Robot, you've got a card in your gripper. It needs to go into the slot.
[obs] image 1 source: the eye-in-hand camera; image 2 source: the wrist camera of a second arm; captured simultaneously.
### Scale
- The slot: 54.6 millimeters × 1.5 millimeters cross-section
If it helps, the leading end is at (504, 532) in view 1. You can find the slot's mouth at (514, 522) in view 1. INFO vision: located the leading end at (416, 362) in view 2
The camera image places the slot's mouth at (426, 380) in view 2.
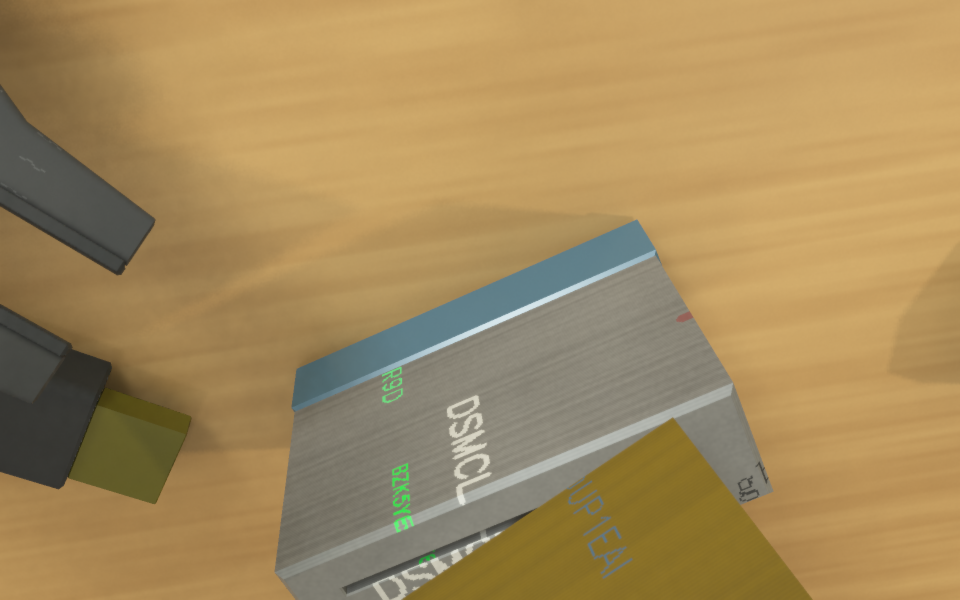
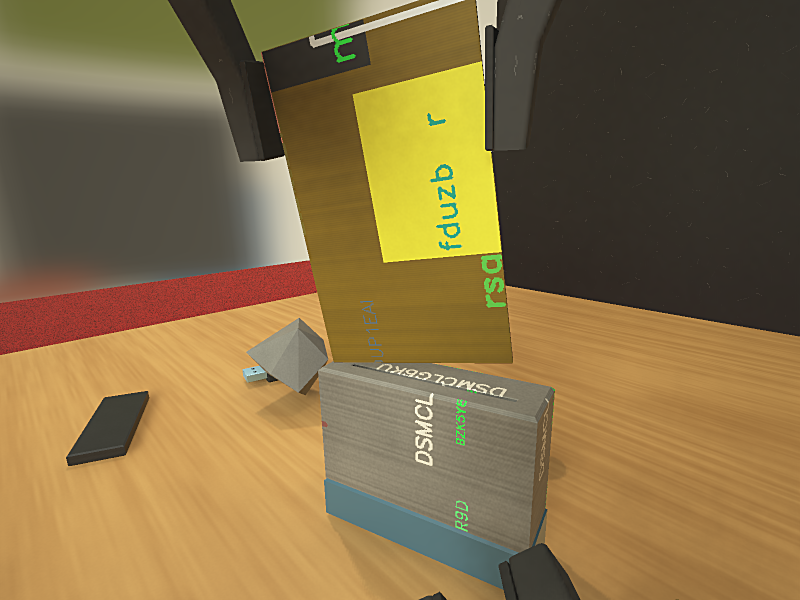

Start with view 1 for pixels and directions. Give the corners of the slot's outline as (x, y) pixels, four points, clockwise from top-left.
(347, 586), (685, 448), (688, 456), (351, 593)
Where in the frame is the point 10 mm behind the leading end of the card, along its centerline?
(519, 578)
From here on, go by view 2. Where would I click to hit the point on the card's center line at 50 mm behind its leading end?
(385, 182)
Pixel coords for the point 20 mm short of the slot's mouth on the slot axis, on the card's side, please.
(426, 317)
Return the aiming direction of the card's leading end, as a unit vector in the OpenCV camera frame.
[0.16, 0.94, 0.29]
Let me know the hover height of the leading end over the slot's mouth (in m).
0.008 m
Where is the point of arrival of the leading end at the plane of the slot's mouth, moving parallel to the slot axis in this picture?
(416, 388)
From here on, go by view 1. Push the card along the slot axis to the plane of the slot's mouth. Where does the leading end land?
(497, 492)
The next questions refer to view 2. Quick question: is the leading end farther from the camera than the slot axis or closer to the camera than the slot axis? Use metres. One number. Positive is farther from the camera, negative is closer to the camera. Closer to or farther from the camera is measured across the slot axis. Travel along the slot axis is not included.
-0.006
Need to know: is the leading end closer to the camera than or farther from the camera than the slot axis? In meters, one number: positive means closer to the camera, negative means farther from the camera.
0.006
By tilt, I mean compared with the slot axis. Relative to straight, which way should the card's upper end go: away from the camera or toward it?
Its upper end should go away from the camera.
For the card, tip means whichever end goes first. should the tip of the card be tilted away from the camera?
no
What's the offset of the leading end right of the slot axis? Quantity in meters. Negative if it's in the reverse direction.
-0.003
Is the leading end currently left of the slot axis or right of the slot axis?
Left
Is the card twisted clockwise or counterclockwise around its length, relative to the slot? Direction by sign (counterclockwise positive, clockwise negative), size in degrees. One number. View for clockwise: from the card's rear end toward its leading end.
9
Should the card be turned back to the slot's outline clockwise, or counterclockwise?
clockwise
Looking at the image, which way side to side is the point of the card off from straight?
Right
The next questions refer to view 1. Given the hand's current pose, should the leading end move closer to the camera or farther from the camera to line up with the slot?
Farther
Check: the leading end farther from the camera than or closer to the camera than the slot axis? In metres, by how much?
Closer, 0.006 m
